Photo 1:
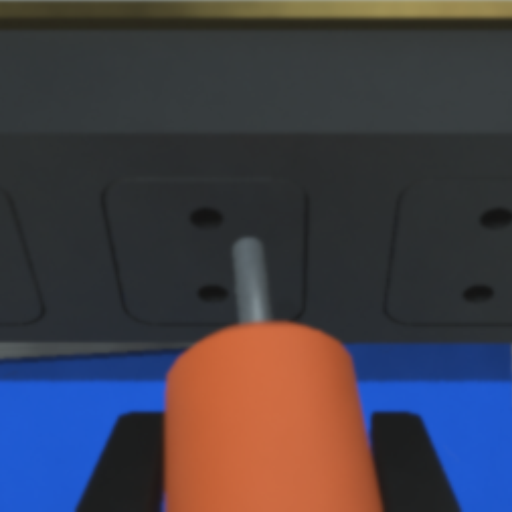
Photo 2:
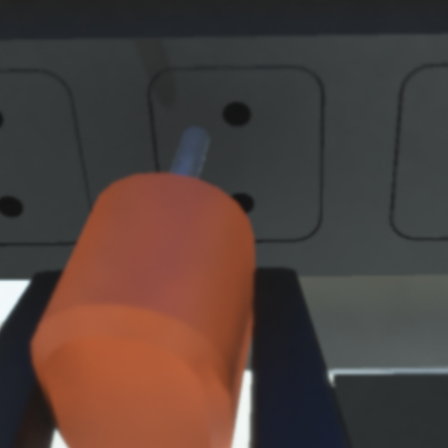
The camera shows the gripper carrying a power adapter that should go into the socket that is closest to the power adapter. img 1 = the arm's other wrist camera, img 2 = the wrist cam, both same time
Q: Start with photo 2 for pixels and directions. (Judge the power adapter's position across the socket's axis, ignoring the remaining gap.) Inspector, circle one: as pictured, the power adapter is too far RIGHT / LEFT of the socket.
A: Left
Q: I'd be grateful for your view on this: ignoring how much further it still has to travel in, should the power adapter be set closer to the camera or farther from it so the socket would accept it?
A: closer
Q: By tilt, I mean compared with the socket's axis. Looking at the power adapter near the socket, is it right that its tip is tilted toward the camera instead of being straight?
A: Yes
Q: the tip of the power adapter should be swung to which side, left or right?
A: left
